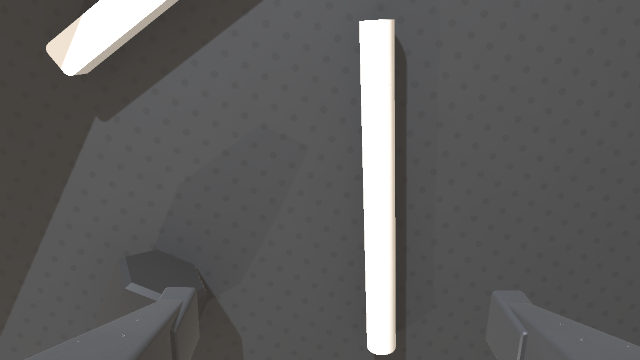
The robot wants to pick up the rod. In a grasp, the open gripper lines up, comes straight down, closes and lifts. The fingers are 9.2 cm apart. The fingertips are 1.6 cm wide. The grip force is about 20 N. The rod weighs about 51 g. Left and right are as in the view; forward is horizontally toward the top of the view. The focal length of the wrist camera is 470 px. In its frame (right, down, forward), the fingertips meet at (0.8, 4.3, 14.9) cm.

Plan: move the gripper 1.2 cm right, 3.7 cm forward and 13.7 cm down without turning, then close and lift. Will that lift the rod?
Yes.
